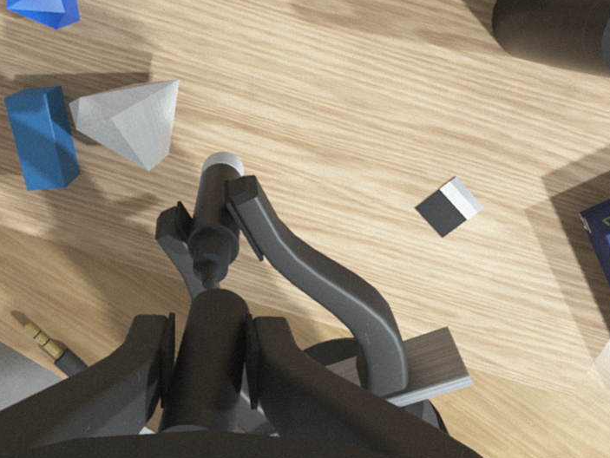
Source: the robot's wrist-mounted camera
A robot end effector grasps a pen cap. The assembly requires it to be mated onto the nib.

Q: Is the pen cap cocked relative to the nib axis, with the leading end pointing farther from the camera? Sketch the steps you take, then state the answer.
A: If it were straight, the pen cap would be seen about 36° from end-on
It's seen about 37° from end-on
Its tail end leans 37 - 36 = 1° farther from the camera, so its leading end points closer to the camera
Final answer: no
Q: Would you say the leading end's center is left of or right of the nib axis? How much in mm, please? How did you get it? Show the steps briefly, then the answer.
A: Leading end at (219, 312), nib at (208, 284)
Gap along the axis ≈ 7.8 mm
Pushed straight on, it lands at (221, 293)
Its miss has a component of 14.2 px right
Scale that way ≈ 4.15 px/mm
Offset = 14.2 / 4.15 = 3.4 mm
Final answer: right, 3.4 mm
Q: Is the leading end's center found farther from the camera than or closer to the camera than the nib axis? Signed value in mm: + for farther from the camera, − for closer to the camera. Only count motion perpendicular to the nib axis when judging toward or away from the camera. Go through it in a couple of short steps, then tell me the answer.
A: Leading end at (219, 312), nib at (208, 284)
Gap along the axis ≈ 7.8 mm
Pushed straight on, it lands at (221, 293)
Its miss has a component of 7.6 px farther from the camera
Scale that way ≈ 3.47 px/mm
Offset = 7.6 / 3.47 = 2.2 mm
Final answer: 2.2
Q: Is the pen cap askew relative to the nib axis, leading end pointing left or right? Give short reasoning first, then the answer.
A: Leading end at (219, 312)
30 mm back along its center line: (201, 407)
If it were straight, that would be at (211, 406)
The difference has a component of 9.6 px left
At about 5.32 px/mm, that's 9.6 / 5.32 = 1.8 mm
Its tail end leans asin(1.8 / 30) = 3° that way, so its leading end points right
Final answer: right
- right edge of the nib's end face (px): (214, 284)
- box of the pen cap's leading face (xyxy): [190, 287, 250, 336]
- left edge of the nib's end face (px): (202, 283)
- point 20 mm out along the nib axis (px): (201, 335)
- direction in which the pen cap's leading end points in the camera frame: [0.13, -0.50, 0.86]
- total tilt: 4 deg
